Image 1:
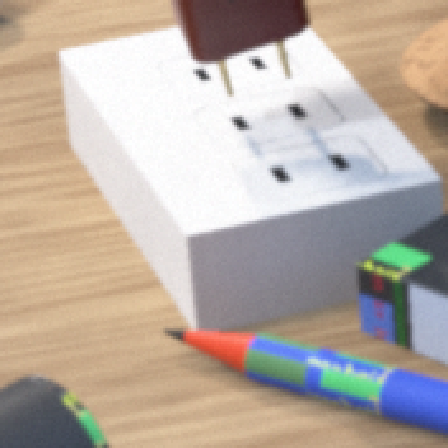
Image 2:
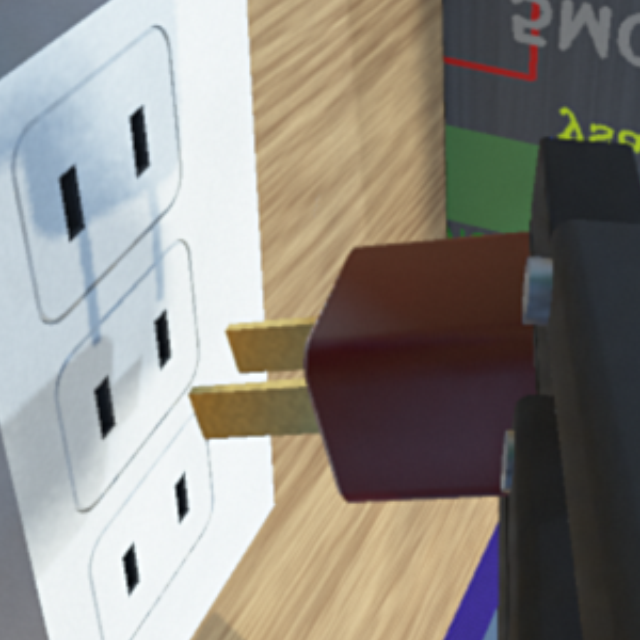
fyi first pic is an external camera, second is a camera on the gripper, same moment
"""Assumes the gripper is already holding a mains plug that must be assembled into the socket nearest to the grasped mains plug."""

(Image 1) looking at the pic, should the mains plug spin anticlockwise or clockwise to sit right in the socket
anticlockwise
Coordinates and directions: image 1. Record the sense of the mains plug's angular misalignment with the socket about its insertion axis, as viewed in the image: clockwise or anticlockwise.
clockwise
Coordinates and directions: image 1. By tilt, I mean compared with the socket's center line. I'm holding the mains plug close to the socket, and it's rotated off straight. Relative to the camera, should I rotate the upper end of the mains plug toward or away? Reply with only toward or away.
away
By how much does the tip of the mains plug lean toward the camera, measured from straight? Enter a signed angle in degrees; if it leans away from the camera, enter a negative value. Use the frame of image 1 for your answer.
-17°
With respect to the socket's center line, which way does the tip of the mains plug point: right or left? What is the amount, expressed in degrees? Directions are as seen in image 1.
Right, 6 deg
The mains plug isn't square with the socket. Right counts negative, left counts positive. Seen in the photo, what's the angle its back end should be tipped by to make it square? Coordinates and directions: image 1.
-6°
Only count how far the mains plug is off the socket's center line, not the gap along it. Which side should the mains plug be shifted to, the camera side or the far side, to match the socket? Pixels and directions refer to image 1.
The far side, 0.8 mm.
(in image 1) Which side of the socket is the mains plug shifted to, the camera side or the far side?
The camera side, 0.8 mm.
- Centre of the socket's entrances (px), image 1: (268, 117)
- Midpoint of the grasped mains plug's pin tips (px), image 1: (256, 80)
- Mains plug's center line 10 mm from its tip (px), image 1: (248, 43)
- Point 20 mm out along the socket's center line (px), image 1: (260, 28)
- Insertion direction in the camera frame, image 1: [0.07, 0.82, 0.57]
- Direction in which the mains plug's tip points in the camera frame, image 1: [0.16, 0.60, 0.78]
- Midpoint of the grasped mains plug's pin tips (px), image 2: (213, 380)
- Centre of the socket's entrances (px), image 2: (135, 372)
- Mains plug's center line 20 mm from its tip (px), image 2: (381, 368)
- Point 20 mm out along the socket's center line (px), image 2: (295, 417)
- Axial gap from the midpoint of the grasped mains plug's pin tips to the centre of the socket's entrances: 9.0 mm
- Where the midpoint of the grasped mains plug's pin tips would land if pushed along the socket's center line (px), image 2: (143, 360)
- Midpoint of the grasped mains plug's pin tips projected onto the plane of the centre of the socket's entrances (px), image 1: (260, 119)
